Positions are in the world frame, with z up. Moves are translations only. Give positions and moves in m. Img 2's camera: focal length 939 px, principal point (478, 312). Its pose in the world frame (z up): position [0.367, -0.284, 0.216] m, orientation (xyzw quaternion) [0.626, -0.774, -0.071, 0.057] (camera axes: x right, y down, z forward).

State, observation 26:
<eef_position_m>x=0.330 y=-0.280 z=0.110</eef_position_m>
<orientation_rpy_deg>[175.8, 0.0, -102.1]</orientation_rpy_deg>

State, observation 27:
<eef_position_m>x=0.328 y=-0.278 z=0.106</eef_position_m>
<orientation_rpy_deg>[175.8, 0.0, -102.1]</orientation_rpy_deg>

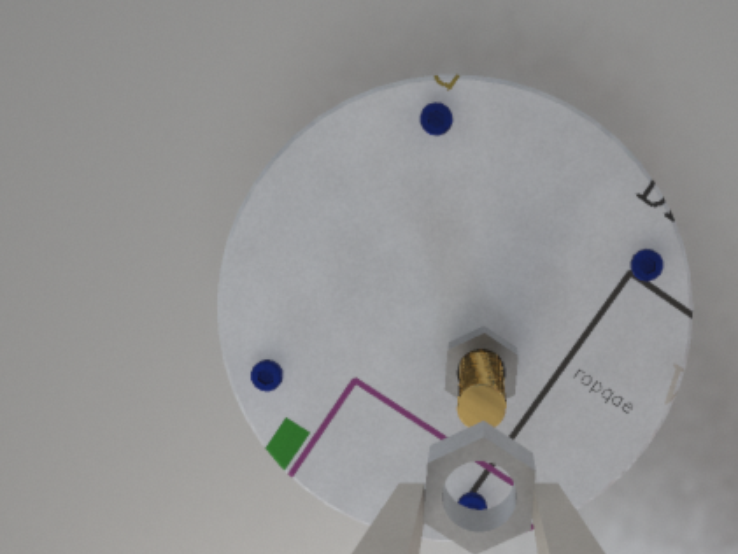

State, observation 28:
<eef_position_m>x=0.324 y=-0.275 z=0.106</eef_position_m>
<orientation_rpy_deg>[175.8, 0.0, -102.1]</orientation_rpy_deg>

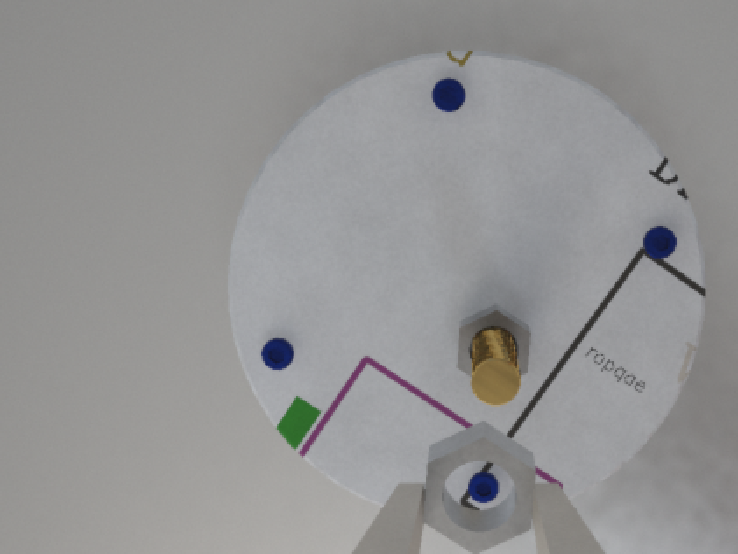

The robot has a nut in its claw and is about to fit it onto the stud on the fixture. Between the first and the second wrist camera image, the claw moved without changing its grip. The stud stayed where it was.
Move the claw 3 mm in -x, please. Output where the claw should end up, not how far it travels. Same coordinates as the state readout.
x=0.321 y=-0.275 z=0.106
